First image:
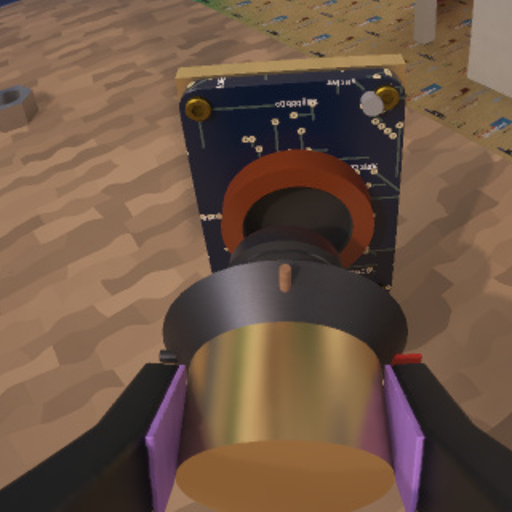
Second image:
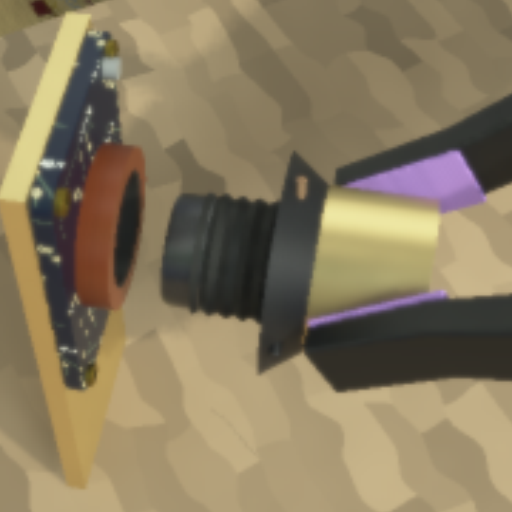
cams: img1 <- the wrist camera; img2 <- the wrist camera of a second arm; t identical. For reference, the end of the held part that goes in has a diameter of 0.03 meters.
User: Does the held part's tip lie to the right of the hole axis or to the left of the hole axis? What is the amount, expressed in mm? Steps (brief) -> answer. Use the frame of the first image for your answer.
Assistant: Leading end at (285, 264), hole at (297, 230)
Gap along the axis ≈ 12.9 mm
Pushed straight in, it lands at (284, 232)
Its miss has a component of 13.5 px to the left
Scale that way ≈ 3.5 px/mm
Offset = 13.5 / 3.5 = 3.9 mm
Final answer: 3.9 mm left
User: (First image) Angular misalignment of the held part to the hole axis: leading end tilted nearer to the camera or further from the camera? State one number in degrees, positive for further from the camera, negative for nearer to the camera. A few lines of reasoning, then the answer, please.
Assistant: Leading end at (285, 264)
50 mm back along its center line: (285, 429)
If it were straight, that would be at (288, 430)
The difference has a component of 1.1 px nearer to the camera
At about 2.11 px/mm, that's 1.1 / 2.11 = 0.5 mm
Its rear end leans asin(0.5 / 50) = 1° that way, so its leading end points further from the camera
Final answer: +1
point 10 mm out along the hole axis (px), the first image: (299, 254)
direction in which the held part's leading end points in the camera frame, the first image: [0.00, -0.55, 0.84]
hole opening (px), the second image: (127, 229)
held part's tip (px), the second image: (172, 248)
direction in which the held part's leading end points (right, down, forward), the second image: [-0.96, -0.16, 0.23]
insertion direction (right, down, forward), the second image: [-0.97, -0.16, 0.21]
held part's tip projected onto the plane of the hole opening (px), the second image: (124, 242)
